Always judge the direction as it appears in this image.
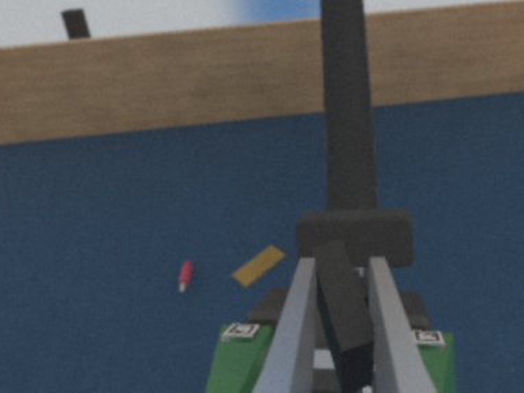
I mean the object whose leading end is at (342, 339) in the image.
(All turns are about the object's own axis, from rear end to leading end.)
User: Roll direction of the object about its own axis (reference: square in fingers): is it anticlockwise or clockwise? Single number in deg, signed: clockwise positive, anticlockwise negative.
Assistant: -18
